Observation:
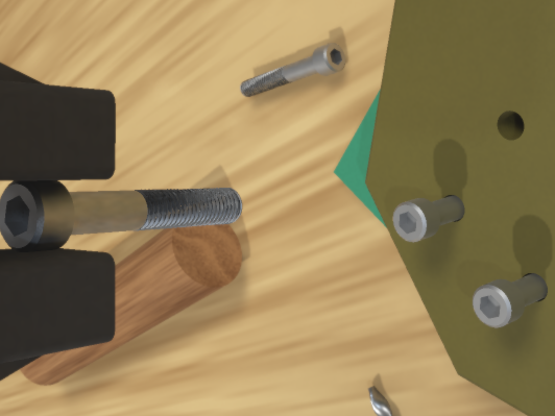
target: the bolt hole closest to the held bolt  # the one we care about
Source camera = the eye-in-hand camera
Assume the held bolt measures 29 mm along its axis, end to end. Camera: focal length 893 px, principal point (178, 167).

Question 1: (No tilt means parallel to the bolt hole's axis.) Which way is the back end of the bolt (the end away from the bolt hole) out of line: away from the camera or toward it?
Toward it
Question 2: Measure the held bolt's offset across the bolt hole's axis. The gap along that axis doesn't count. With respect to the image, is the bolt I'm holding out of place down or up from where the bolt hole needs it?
down
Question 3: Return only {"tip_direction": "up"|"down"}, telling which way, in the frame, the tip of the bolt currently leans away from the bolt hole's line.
{"tip_direction": "down"}
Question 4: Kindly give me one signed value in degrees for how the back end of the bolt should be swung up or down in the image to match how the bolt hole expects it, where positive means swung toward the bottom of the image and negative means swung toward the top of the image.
+7°
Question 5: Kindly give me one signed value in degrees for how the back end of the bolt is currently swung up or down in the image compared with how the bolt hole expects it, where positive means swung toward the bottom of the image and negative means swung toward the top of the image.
-7°
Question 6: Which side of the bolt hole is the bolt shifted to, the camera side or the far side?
The camera side, 0.9 mm.
